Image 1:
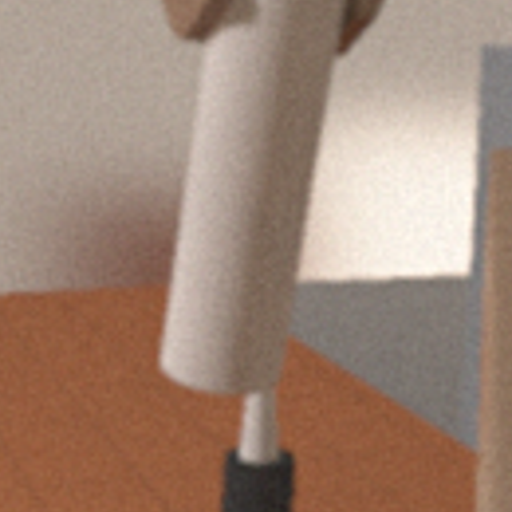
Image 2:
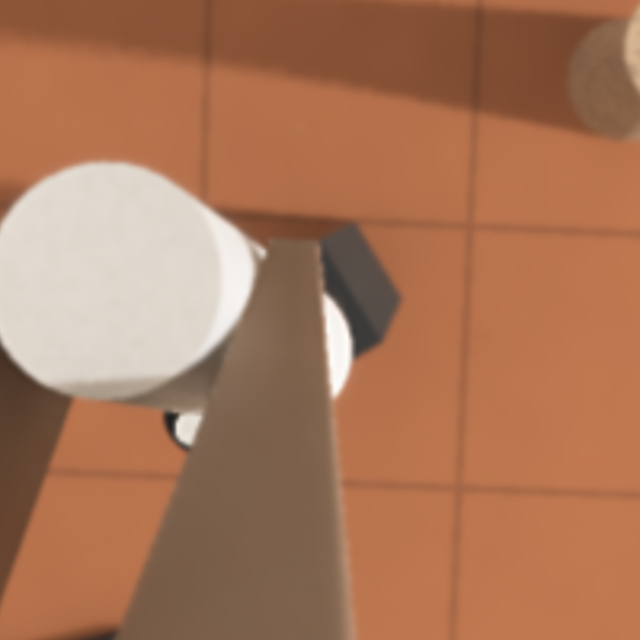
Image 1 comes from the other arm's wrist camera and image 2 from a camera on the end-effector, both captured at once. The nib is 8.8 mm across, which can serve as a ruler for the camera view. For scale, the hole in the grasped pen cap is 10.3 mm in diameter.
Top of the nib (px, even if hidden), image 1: [261, 376]
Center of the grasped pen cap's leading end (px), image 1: [220, 371]
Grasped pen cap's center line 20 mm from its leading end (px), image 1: [249, 189]
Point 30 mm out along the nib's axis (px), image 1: [270, 106]
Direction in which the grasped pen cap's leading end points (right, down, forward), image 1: [-0.18, 0.94, 0.29]
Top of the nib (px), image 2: [190, 429]
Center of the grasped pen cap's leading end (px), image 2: [276, 351]
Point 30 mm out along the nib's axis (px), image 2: [123, 494]
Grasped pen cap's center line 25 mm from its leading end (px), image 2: [216, 326]
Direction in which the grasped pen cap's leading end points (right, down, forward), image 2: [0.03, 0.05, 1.00]
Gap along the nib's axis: 3.0 mm
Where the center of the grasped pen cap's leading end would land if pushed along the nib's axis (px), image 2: [279, 347]
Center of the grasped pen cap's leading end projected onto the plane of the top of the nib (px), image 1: [219, 398]

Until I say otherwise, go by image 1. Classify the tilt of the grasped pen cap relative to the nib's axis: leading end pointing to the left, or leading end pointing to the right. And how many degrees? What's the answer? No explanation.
7° left

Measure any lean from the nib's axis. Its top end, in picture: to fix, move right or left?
left

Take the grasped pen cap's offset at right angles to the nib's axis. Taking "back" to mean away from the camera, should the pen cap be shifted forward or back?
back

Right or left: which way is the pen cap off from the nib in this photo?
It's off to the left.

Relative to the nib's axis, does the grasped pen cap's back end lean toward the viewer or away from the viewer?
Toward

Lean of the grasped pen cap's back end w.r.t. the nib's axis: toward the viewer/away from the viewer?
Toward
